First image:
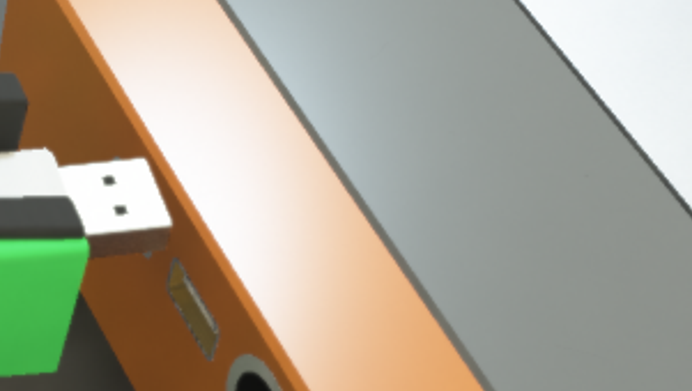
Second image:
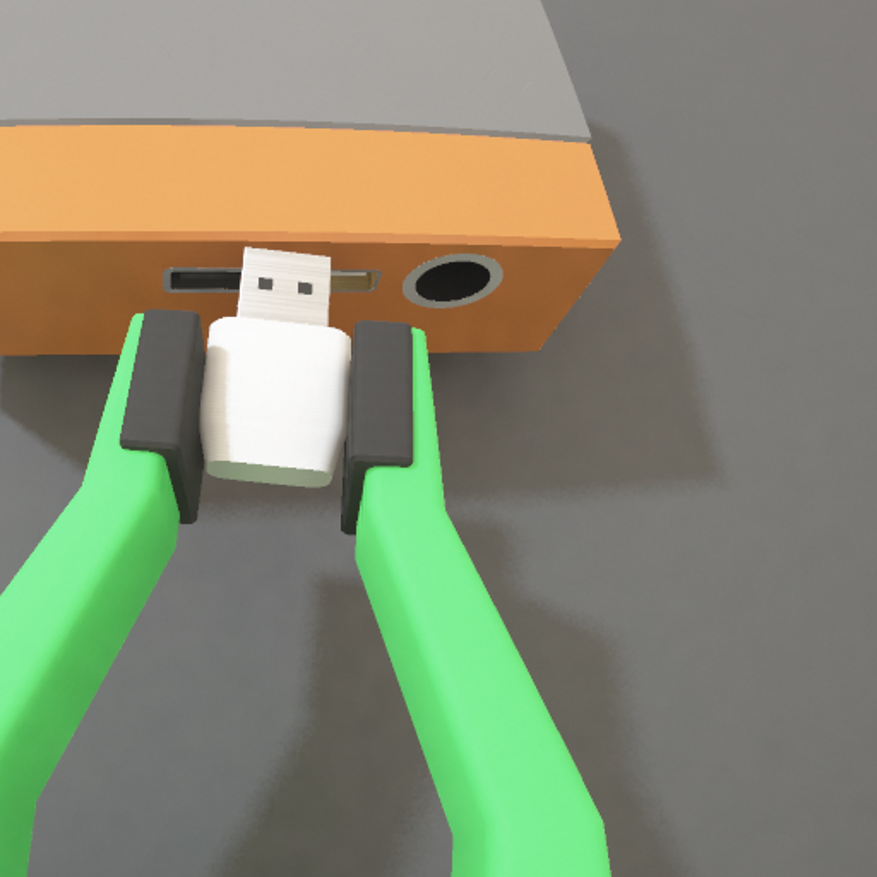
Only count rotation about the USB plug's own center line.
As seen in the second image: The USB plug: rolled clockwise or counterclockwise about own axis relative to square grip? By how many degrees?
Clockwise, 7°
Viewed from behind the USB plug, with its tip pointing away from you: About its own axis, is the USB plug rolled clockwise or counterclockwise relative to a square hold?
Clockwise
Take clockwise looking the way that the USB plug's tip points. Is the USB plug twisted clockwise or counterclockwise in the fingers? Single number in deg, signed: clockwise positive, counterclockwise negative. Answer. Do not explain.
+7
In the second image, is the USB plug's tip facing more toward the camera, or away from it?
Away
